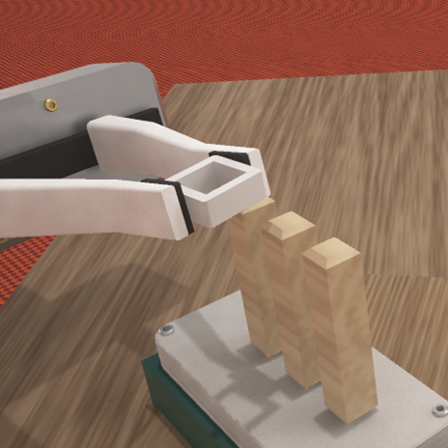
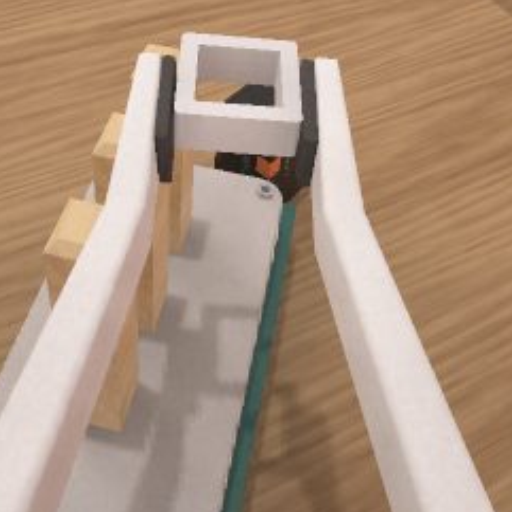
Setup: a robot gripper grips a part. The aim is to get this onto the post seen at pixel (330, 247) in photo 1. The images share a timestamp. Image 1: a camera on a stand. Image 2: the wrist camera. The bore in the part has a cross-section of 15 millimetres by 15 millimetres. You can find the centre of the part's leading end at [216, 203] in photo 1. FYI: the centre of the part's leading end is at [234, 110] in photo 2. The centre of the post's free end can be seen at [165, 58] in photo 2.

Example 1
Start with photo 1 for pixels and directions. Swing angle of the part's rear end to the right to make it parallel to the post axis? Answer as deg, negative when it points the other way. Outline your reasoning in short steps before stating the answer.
Leading end at [216, 203]
10 mm back along its center line: [209, 173]
If it were straight, that would be at [210, 172]
The difference has a component of 1.1 px to the left
At about 3.63 px/mm, that's 1.1 / 3.63 = 0.3 mm
Its rear end leans asin(0.3 / 10) = 2° that way, so its leading end points to the right
Answer: 2
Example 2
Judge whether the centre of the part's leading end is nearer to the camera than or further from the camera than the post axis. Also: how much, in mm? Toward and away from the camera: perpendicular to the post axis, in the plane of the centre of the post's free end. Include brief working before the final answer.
Photo 1: leading end at [216, 203], post at [330, 247]
Photo 2: leading end at [234, 110], post at [165, 58]
Let g be the gap along the axis, d the offset away from photo 1's camera, and s the offset to the right in photo 1
s ≈ -30.1 mm
In photo 1 it looks 17.2 mm out along the axis: 0.86 g + 0.51 d + 0.04 s = 17.2
In photo 2 it looks -9.3 mm out along the axis: 0.77 g - 0.47 d + 0.44 s = -9.3
Solving: g = 13.4 mm, d = 13.5 mm
Answer: 13.5 mm further
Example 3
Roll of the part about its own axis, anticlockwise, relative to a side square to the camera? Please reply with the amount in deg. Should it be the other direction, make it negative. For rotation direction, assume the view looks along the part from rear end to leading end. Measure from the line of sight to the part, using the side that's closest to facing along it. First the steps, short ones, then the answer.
Across its leading end, its midline runs from [186, 220] to [244, 188]
Square to the camera, that would run from [178, 212] to [252, 195]
So it's rolled about 34° anticlockwise
Answer: 34
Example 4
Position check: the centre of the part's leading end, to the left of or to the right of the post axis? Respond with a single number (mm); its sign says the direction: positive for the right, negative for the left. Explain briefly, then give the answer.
Leading end at [216, 203], post at [330, 247]
Gap along the axis ≈ 13.2 mm
Pushed straight on, it lands at [224, 242]
Its miss has a component of 104.2 px to the left
Scale that way ≈ 3.47 px/mm
Offset = 104.2 / 3.47 = 30.0 mm
Answer: -30.0
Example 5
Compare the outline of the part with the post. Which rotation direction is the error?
Counterclockwise
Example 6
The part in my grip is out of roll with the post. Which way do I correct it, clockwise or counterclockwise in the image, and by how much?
Clockwise, by 11°.
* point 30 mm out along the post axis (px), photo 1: [318, 154]
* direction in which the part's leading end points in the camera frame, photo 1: [0.08, 0.88, 0.47]
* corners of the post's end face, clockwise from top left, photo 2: [152, 44], [188, 50], [178, 74], [141, 67]
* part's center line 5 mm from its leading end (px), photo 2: [237, 90]
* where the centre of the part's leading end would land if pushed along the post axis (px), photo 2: [230, 160]
